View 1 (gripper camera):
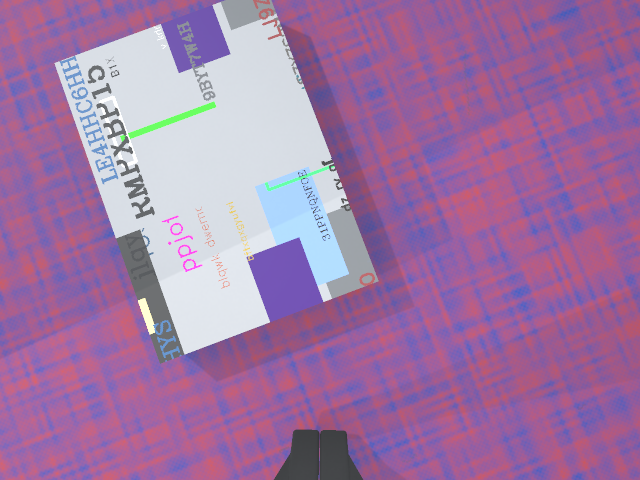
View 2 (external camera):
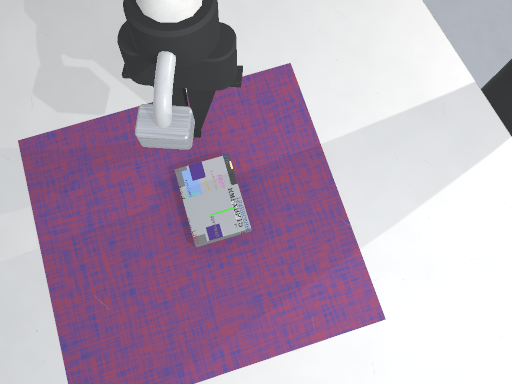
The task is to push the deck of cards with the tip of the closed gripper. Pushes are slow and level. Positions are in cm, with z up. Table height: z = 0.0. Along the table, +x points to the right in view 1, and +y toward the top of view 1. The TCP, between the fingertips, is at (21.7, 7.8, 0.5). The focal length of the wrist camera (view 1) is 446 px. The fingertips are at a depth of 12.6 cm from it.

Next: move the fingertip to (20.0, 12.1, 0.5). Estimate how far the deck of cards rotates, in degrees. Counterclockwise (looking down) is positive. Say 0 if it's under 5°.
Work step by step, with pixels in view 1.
The push goes from (319, 441) to (263, 288).
In view 1, it goes mostly up.
The center of mass is at (221, 176). Projected to the push's height, it's at (224, 179).
The push's line passes through the center of mass.
Pushing up, through the center of mass, slides it with almost no turn.
Answer: 0

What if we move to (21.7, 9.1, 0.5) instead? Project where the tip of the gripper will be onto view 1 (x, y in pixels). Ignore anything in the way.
(319, 394)

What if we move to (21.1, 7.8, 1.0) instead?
(297, 448)

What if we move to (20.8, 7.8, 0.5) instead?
(290, 441)

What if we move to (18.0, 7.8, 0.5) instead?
(192, 440)

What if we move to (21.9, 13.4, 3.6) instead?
(328, 238)
